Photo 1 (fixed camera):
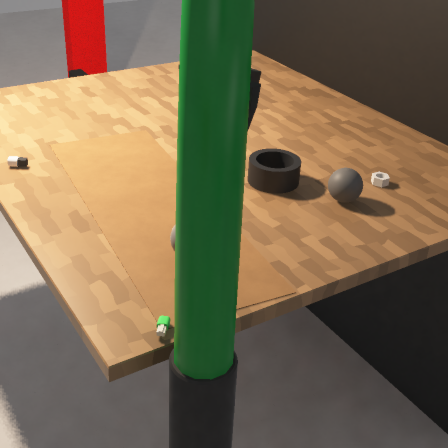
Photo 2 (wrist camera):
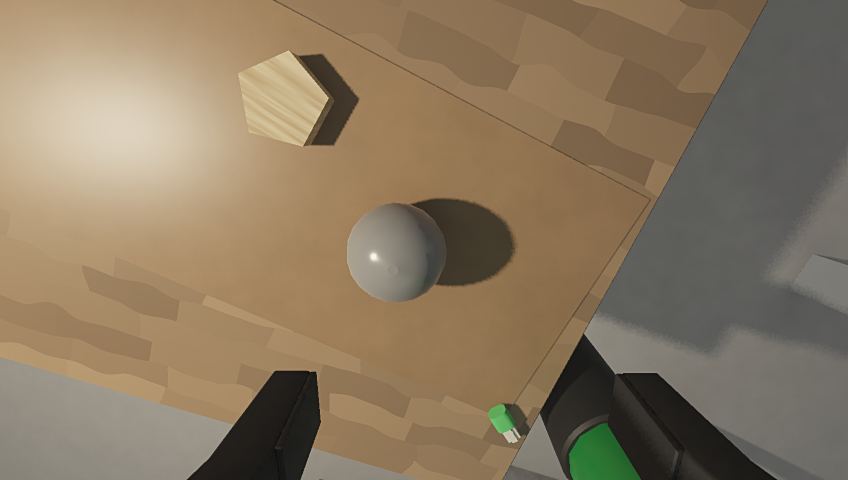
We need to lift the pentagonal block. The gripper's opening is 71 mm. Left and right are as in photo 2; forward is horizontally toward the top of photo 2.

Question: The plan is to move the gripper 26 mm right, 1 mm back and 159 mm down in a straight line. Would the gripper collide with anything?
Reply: Yes
